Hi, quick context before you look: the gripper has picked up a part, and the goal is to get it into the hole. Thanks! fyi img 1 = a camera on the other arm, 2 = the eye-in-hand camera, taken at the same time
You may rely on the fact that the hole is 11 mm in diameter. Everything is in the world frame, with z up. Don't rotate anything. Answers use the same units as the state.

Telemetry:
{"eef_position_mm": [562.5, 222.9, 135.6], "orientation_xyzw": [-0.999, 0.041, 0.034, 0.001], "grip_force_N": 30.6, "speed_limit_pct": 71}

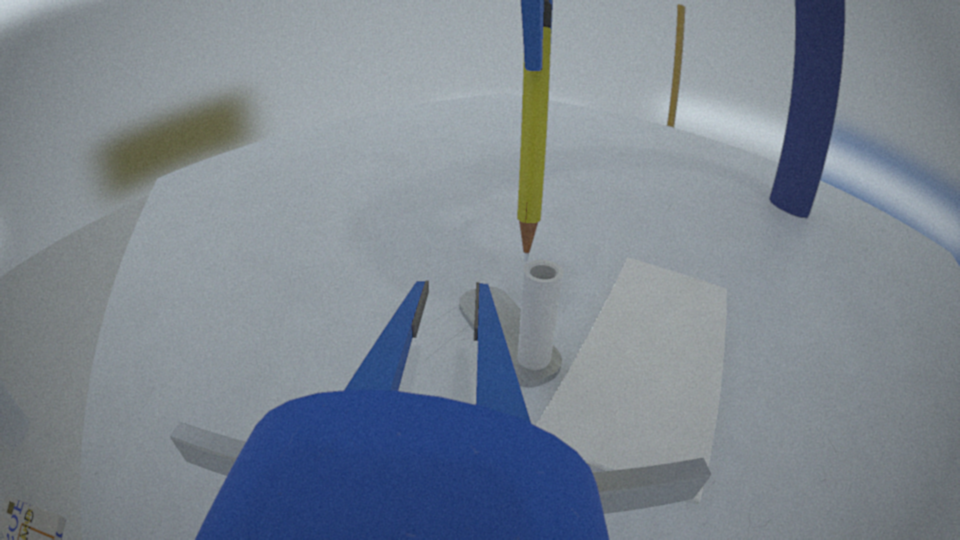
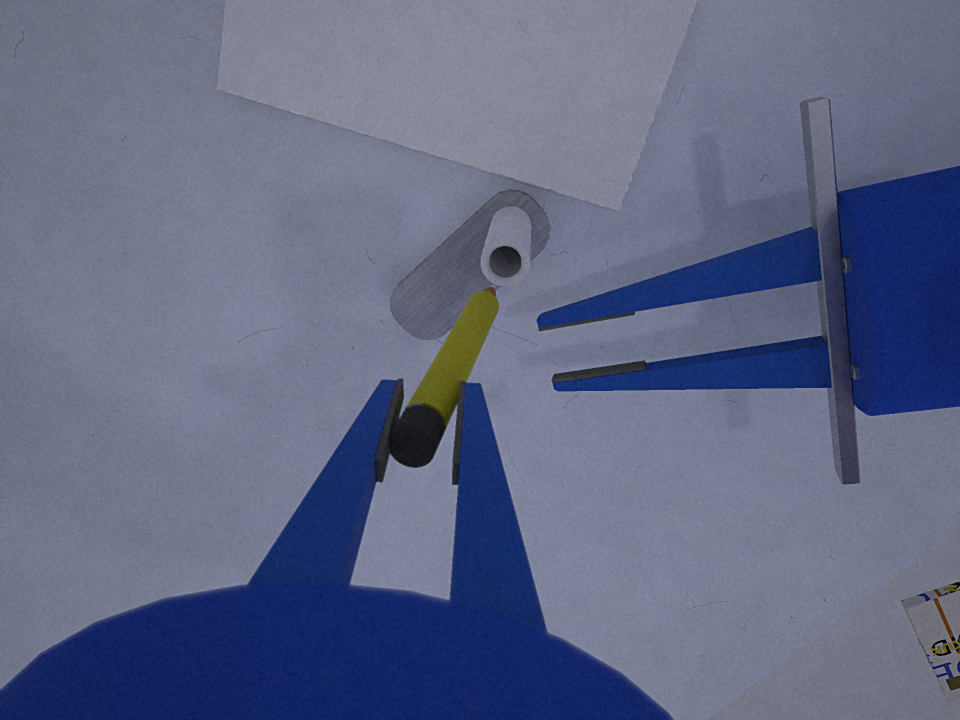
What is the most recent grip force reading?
30.6 N
